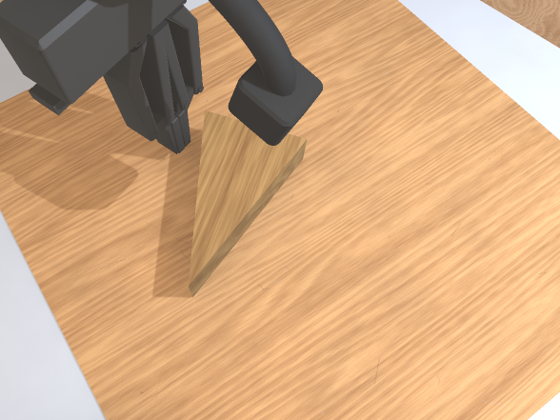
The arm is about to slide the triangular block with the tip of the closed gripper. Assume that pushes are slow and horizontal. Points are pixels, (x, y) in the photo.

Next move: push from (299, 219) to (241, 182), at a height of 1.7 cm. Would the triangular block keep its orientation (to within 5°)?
Yes.
